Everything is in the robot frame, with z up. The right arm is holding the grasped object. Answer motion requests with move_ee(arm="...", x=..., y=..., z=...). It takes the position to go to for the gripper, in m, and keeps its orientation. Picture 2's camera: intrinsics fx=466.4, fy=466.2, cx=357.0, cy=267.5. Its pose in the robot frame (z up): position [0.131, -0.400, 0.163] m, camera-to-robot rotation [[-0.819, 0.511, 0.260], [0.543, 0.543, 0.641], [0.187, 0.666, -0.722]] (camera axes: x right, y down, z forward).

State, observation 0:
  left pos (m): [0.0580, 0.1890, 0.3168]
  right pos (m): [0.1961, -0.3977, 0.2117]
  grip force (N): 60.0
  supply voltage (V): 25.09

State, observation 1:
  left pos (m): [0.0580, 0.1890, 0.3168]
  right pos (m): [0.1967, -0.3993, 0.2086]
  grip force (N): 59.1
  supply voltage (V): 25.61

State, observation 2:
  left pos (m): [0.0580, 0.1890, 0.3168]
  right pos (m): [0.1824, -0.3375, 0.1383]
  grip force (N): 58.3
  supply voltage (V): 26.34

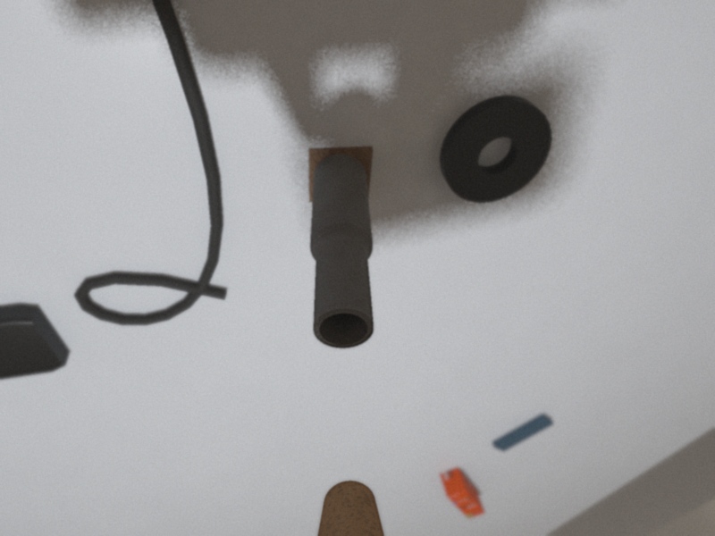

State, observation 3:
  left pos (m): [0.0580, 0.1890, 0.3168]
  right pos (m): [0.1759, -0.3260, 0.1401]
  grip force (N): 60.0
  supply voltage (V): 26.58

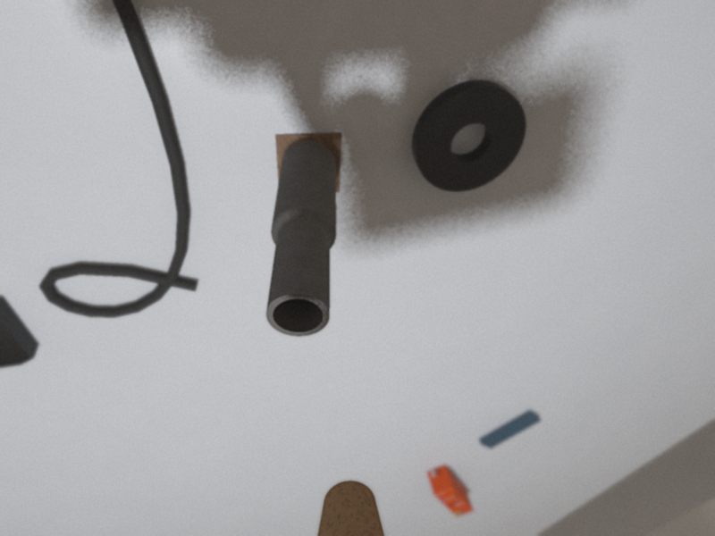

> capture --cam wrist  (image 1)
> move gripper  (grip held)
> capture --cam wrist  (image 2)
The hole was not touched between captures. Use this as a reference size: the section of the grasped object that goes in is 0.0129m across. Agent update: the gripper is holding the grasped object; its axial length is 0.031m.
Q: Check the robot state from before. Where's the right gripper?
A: [0.1759, -0.3260, 0.1401]

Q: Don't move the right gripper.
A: move_ee(arm="right", x=0.1759, y=-0.3260, z=0.1401)
